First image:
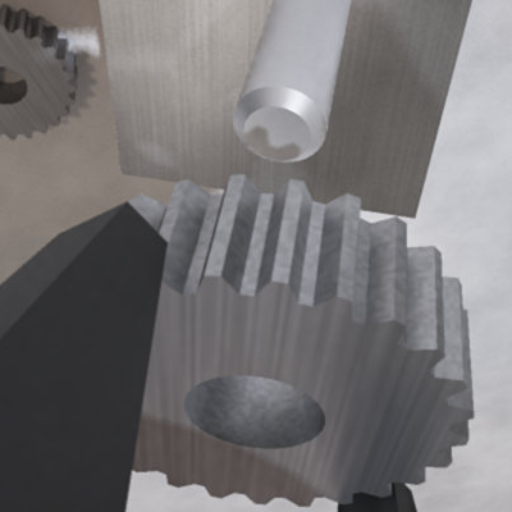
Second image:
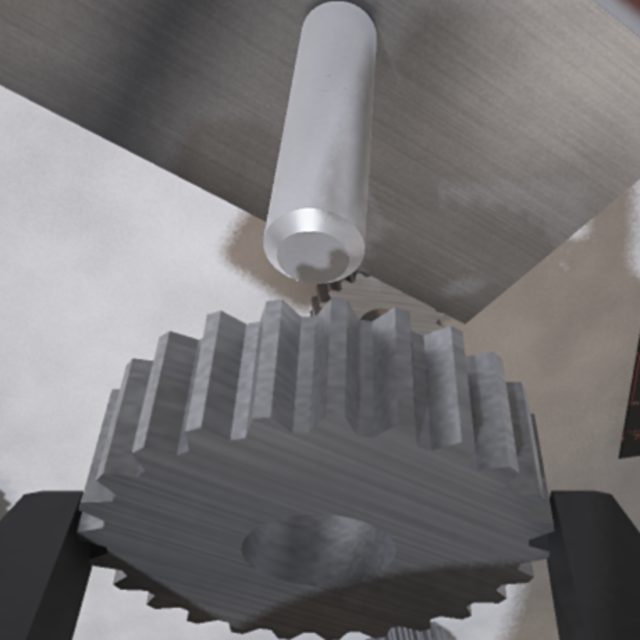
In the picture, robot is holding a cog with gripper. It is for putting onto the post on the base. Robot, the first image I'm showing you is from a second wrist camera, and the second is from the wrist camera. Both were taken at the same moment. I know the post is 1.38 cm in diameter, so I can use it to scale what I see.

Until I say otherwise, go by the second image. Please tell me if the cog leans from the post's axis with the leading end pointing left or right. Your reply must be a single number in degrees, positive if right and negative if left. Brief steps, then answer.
Leading end at (323, 444)
10 mm back along its center line: (319, 530)
If it were straight, that would be at (316, 531)
The difference has a component of 3.6 px right
At about 10.3 px/mm, that's 3.6 / 10.3 = 0.3 mm
Its tail end leans asin(0.3 / 10) = 2° that way, so its leading end points left
So: -2
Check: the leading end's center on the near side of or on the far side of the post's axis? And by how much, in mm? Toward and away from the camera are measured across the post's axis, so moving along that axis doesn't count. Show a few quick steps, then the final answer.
The second image: leading end at (323, 444), post at (312, 258)
The first image: leading end at (271, 317), post at (277, 134)
Let g be the gap along the axis, d the offset away from the second image's camera, and s the offset to the right in the second image
s ≈ 3.5 mm
In the second image it looks 19.3 mm out along the axis: 0.69 g + 0.72 d - 0.02 s = 19.3
In the first image it looks 4.6 mm across the axis (right is positive): -0.81 d + 0.59 s = 4.6
Solving: g = 31.3 mm, d = -3.1 mm
So: near side, 3.1 mm
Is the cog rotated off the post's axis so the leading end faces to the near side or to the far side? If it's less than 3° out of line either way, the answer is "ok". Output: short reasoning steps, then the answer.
Leading end at (323, 444)
10 mm back along its center line: (319, 530)
If it were straight, that would be at (316, 531)
The difference has a component of 0.7 px to the near side
At about 4.84 px/mm, that's 0.7 / 4.84 = 0.1 mm
Its tail end leans asin(0.1 / 10) = 1° that way, so its leading end points to the far side
So: ok
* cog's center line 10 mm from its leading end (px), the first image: (257, 395)
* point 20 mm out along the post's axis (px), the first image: (251, 233)
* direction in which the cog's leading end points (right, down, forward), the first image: [0.09, -0.70, 0.71]
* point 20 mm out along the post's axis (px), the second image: (298, 375)
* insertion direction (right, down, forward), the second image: [0.02, -0.74, 0.67]
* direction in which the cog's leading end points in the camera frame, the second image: [-0.01, -0.74, 0.68]
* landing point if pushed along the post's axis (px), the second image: (341, 243)
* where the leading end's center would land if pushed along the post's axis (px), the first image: (307, 147)
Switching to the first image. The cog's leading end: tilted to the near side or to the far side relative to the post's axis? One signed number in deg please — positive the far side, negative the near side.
-1
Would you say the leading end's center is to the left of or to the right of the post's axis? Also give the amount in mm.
right, 4.6 mm
